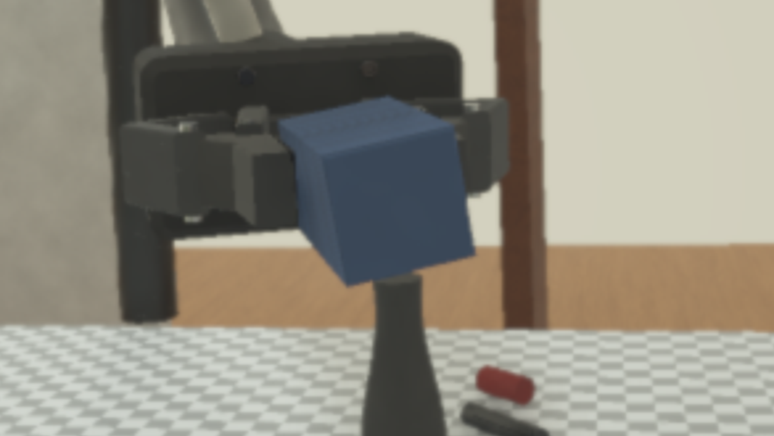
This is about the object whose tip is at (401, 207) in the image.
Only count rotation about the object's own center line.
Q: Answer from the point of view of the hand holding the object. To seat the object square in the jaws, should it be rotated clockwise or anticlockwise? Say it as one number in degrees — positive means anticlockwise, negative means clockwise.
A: 9
